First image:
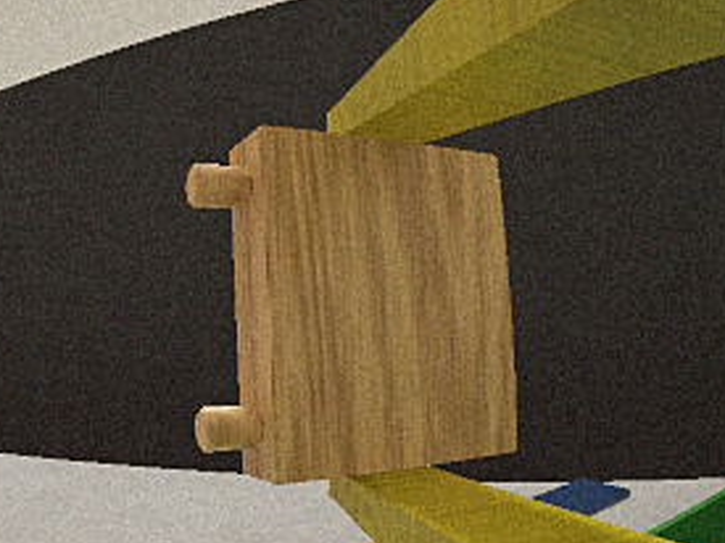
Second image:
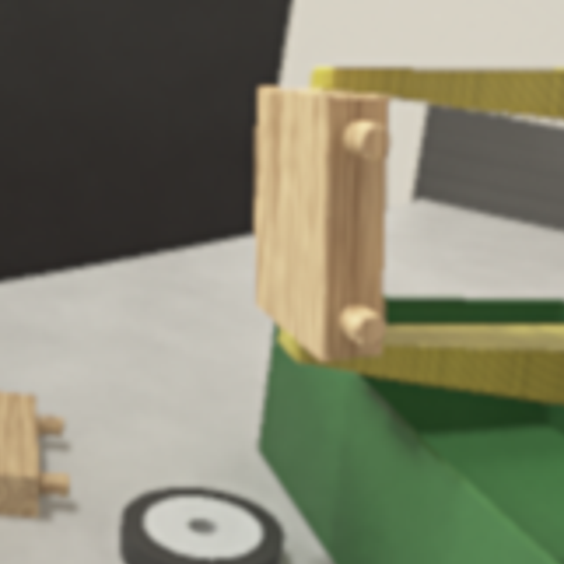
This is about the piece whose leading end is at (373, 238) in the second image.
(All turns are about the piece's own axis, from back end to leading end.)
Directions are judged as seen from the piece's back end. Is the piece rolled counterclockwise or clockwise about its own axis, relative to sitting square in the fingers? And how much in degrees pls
clockwise, 6°

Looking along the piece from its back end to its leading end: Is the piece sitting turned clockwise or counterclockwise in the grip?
clockwise
